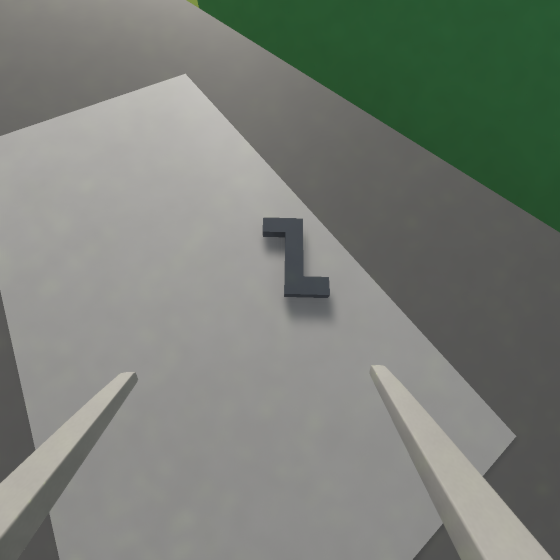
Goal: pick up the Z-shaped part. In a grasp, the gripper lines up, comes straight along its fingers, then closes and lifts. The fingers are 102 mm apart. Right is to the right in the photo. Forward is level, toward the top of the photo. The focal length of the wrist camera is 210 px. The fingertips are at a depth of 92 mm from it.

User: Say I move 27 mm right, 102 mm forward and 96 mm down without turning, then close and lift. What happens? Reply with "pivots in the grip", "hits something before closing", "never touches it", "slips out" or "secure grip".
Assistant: secure grip

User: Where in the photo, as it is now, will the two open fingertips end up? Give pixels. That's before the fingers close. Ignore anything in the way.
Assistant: [245, 262] and [343, 260]

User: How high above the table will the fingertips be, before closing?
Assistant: 9 mm
